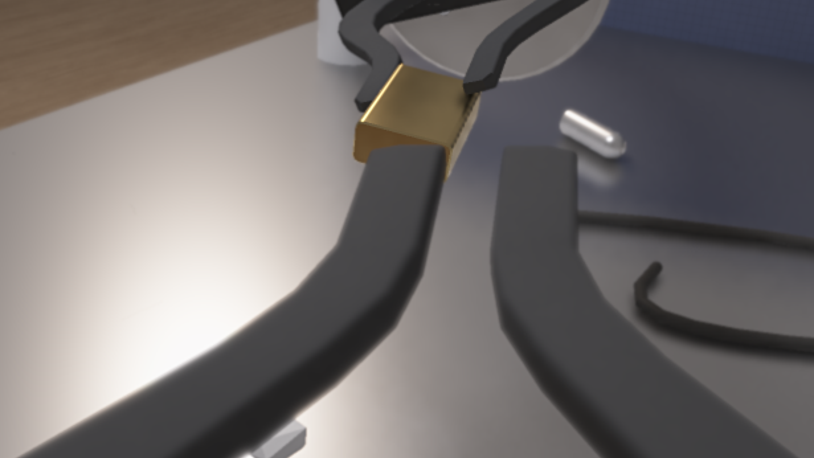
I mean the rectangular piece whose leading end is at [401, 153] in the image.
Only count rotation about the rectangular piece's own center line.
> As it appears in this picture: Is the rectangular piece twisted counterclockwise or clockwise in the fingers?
clockwise
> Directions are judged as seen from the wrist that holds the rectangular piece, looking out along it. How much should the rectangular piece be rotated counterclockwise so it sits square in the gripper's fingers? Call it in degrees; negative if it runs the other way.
-27
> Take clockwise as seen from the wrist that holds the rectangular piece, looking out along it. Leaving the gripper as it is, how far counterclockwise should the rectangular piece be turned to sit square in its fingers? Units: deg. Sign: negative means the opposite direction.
-27
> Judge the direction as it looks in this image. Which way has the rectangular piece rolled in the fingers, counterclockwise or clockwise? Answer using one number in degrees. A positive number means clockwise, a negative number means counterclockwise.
27
